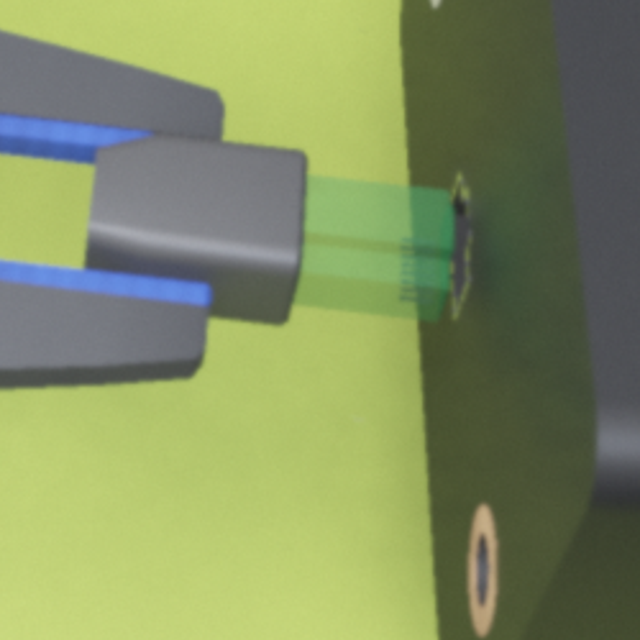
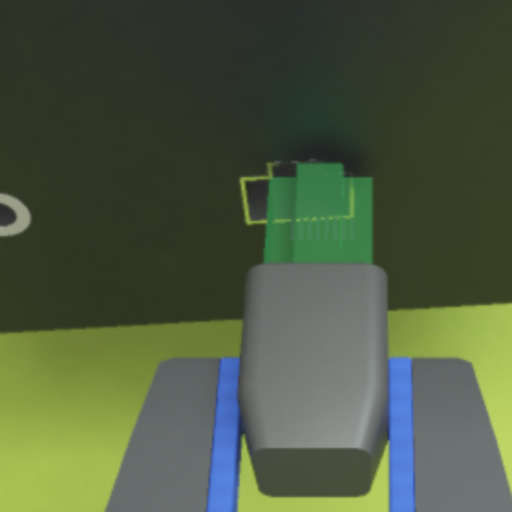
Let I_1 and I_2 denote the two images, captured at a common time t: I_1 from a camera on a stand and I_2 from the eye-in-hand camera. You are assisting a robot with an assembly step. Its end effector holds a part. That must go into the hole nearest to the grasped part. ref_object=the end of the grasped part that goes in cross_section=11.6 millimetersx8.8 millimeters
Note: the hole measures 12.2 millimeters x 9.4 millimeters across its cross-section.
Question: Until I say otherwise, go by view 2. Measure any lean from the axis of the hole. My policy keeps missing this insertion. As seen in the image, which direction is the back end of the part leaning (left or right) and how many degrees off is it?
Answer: Left, 4 degrees
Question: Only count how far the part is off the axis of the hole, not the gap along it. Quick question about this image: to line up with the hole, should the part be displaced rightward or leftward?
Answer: It should be displaced leftward.
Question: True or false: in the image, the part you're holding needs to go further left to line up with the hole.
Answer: True
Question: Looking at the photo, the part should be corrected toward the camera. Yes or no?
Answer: No
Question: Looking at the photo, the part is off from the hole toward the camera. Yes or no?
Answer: Yes
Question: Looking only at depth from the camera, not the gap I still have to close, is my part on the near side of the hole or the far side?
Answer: It's on the near side.
